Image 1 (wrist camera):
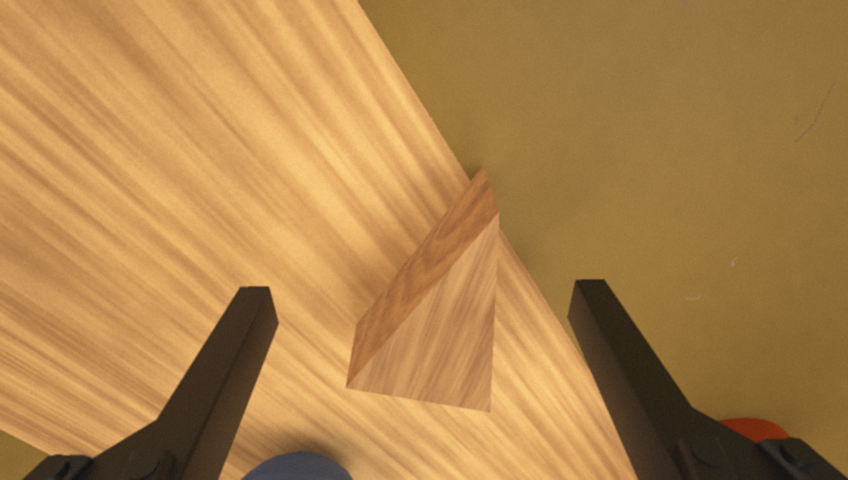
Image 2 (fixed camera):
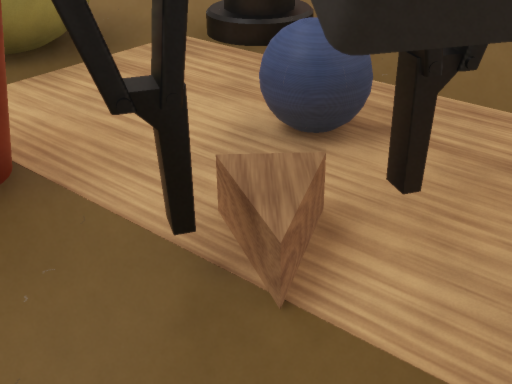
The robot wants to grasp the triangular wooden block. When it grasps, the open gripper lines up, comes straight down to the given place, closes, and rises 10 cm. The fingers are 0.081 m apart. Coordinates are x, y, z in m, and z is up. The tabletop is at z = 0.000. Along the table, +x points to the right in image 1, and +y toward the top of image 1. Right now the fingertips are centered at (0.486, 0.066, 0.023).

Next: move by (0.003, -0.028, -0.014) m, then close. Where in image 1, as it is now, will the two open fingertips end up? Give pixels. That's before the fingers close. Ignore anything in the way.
(311, 343) and (553, 338)

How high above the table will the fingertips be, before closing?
0.009 m

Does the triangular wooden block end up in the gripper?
Yes

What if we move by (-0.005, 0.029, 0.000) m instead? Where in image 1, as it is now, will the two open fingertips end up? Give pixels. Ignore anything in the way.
(230, 212) and (571, 205)

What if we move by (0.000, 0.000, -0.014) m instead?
(287, 275) and (557, 270)
